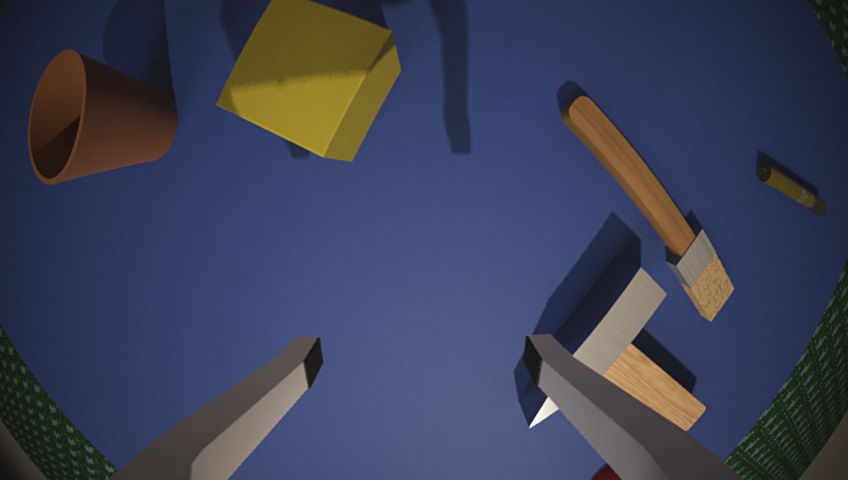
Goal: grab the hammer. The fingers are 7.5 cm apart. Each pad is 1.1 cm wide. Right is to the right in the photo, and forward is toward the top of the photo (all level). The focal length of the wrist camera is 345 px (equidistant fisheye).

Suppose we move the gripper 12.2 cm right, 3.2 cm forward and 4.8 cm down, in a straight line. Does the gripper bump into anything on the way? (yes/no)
no
